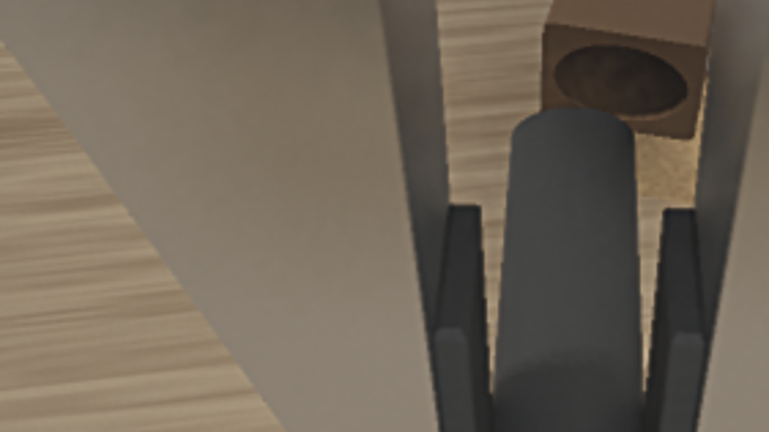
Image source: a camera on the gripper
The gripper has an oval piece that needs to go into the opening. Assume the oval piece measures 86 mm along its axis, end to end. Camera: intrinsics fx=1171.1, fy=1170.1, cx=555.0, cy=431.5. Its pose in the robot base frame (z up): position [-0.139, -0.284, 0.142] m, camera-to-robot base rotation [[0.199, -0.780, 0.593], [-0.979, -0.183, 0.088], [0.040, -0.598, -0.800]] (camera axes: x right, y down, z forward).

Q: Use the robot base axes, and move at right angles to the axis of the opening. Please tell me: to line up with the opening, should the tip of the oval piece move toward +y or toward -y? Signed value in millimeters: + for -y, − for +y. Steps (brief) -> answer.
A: Move to the right ≈ 2.8 mm, along [0.00, -0.99, -0.16]
Move away from the viewer ≈ -6.8 mm, along [0.00, 0.16, -0.99]
y: 2.8 × -0.99 + -6.8 × 0.16 = -3.9 mm
So: +3.9

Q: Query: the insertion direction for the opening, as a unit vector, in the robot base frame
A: [1.00, 0.00, 0.00]

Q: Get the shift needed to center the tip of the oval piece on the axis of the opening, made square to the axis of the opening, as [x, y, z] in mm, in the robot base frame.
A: [0.0, -3.8, 6.3]

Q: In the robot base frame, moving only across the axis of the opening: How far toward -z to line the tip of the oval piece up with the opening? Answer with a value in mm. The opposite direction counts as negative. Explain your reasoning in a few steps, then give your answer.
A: Move to the right ≈ 2.8 mm, along [0.00, -0.99, -0.16]
Move away from the viewer ≈ -6.8 mm, along [0.00, 0.16, -0.99]
z: 2.8 × -0.16 + -6.8 × -0.99 = 6.3 mm
So: -6.3

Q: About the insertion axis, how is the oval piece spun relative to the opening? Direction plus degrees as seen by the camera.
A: CCW 2°

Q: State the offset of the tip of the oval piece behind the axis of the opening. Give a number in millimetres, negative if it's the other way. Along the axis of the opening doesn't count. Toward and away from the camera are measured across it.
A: +6.8

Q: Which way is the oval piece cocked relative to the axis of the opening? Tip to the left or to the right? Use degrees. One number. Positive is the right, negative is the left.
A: -10

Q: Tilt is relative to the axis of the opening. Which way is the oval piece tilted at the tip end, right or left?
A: Left

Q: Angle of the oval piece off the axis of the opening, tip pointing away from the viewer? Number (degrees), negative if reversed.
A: +4

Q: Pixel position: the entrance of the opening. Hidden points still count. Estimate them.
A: (620,83)

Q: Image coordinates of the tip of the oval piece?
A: (573,140)

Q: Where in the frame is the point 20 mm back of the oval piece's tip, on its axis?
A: (570,287)

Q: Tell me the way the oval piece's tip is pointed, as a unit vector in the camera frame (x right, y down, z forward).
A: [0.02, -0.77, 0.63]

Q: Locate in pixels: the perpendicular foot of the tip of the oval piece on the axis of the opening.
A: (618,91)

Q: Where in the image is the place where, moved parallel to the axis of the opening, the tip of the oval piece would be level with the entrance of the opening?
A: (575,132)

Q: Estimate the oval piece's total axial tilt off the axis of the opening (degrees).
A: 10

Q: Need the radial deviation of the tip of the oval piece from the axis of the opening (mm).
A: 7.4
